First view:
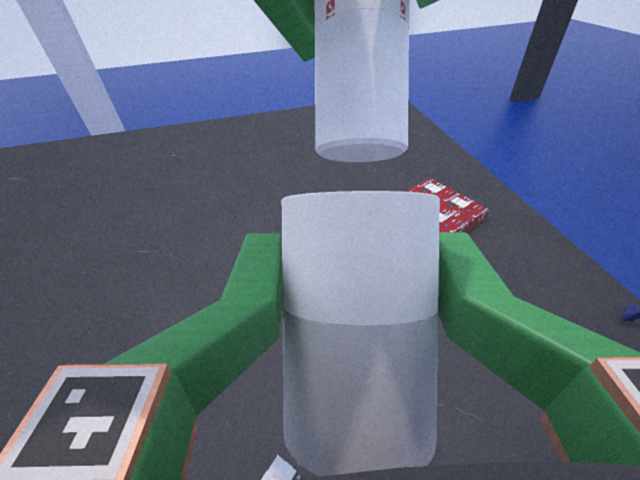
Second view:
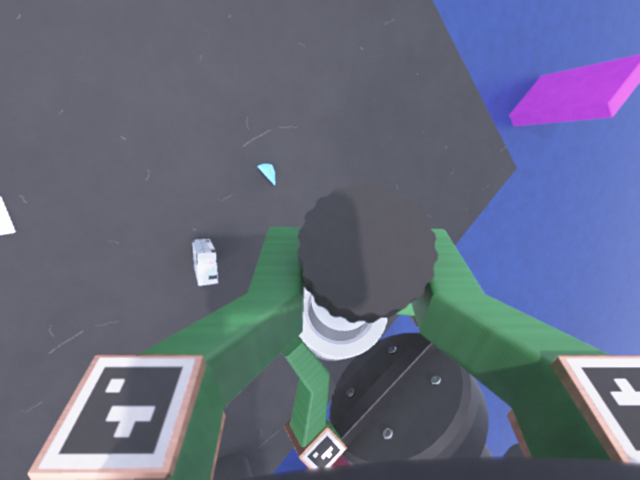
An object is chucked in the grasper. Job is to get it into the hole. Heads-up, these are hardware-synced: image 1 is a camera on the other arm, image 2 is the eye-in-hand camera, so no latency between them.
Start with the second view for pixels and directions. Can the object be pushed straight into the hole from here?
Yes. It's lined up and straight, so slide it straight in.
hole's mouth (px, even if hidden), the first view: [358, 199]
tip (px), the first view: [360, 153]
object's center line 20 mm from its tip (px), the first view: [361, 75]
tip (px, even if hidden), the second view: [342, 298]
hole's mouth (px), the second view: [340, 306]
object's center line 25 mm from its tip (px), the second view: [349, 283]
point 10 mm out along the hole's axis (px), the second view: [342, 302]
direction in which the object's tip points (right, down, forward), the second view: [-0.03, 0.35, 0.94]
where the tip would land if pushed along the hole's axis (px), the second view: [340, 304]
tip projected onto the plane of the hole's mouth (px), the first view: [360, 199]
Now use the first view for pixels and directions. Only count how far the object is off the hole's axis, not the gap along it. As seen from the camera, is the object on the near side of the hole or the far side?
far
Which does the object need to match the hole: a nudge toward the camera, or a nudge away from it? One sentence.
It needs a nudge toward the camera.
